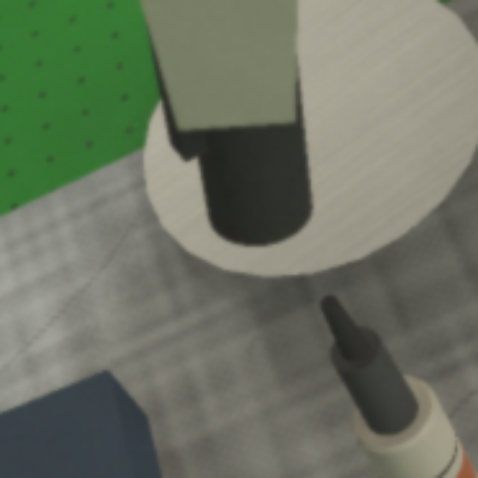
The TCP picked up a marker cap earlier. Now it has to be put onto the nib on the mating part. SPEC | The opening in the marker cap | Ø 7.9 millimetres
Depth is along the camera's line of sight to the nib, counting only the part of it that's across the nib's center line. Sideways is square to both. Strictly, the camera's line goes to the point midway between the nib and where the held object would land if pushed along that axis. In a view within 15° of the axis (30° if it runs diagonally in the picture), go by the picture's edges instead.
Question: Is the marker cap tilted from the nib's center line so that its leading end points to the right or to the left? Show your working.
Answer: Leading end at (260, 212)
10 mm back along its center line: (249, 131)
If it were straight, that would be at (220, 145)
The difference has a component of 31.5 px to the right
At about 10.69 px/mm, that's 31.5 / 10.69 = 2.9 mm
Its back end leans asin(2.9 / 10) = 17° that way, so its leading end points to the left
=> left
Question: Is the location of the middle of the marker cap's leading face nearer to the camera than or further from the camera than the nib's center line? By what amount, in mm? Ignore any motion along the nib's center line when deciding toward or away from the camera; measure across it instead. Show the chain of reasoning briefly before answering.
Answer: Leading end at (260, 212), nib at (328, 302)
Gap along the axis ≈ 22.2 mm
Pushed straight on, it lands at (335, 338)
Its miss has a component of 34.1 px nearer to the camera
Scale that way ≈ 6.7 px/mm
Offset = 34.1 / 6.7 = 5.1 mm
=> nearer, 5.1 mm
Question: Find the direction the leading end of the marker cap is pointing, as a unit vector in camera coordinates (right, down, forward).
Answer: [0.09, 0.59, 0.80]
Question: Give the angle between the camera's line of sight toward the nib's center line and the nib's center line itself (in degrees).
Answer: 42°
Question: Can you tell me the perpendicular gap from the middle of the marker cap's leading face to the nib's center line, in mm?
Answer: 5.3 mm
